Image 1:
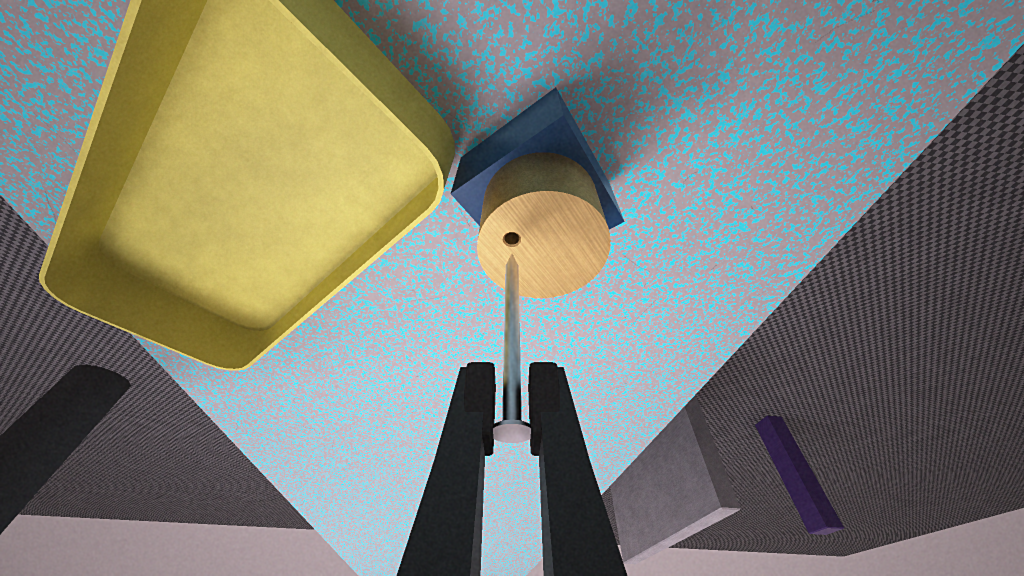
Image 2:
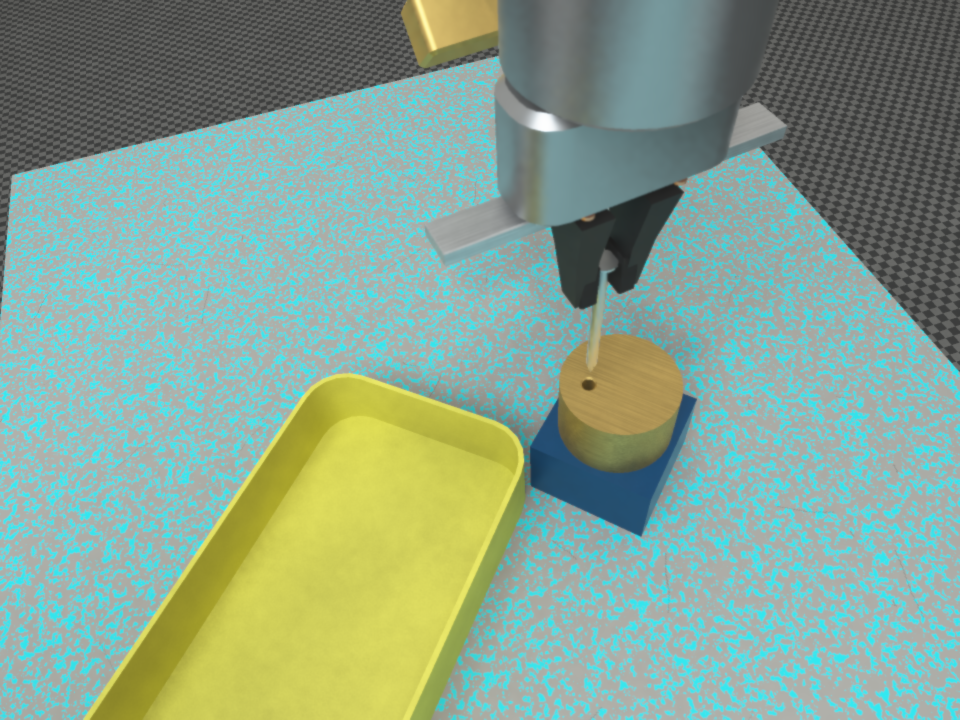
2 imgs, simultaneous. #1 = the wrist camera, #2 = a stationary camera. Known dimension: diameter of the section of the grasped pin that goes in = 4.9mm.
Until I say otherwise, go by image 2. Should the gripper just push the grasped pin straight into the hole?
Yes. It's lined up and straight, so slide it straight in.
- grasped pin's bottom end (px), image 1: (512, 254)
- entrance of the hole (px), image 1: (511, 239)
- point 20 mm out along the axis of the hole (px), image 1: (511, 271)
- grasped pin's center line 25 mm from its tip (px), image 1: (512, 301)
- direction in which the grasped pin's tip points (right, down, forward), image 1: [0.00, -0.69, 0.72]
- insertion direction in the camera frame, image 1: [0.02, -0.69, 0.73]
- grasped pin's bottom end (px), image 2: (590, 371)
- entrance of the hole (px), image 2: (588, 383)
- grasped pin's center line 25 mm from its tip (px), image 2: (594, 336)
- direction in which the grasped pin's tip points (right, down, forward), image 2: [0.05, 0.59, 0.80]
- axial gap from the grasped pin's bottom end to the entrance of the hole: 9.6 mm
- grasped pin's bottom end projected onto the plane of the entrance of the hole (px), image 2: (589, 383)
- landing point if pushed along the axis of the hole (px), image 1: (512, 239)
